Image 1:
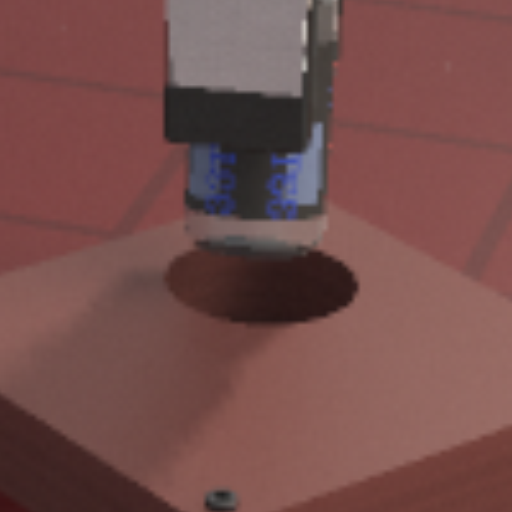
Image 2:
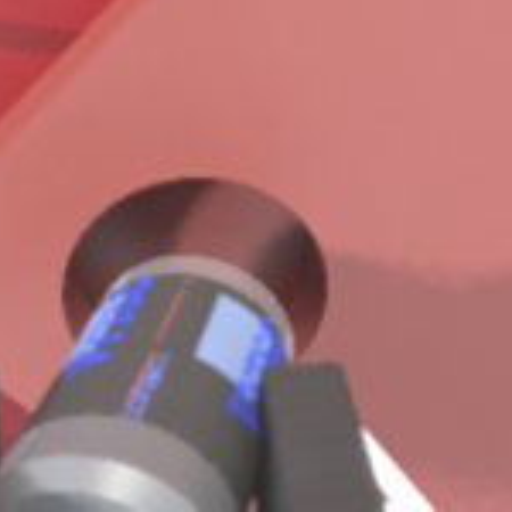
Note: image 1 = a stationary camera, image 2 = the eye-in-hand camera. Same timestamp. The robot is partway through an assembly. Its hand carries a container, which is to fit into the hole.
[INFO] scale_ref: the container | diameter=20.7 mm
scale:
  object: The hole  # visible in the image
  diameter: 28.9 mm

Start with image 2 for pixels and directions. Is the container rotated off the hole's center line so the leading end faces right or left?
Right
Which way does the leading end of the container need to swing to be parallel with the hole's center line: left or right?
Left
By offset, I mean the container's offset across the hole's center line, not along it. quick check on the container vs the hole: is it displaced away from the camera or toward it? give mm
away from the camera, 1.6 mm
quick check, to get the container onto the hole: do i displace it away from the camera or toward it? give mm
toward the camera, 1.6 mm
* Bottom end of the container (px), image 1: [252, 247]
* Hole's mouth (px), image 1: [261, 281]
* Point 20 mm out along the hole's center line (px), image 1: [267, 159]
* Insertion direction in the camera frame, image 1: [-0.02, 0.89, 0.46]
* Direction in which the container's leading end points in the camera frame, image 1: [-0.05, 0.98, 0.22]
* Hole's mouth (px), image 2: [195, 296]
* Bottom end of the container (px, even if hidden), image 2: [197, 332]
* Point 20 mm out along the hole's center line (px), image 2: [205, 391]
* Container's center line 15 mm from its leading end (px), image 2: [164, 408]
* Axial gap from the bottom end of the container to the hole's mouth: 5.5 mm
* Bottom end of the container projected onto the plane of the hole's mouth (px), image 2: [195, 308]
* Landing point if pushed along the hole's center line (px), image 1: [250, 280]
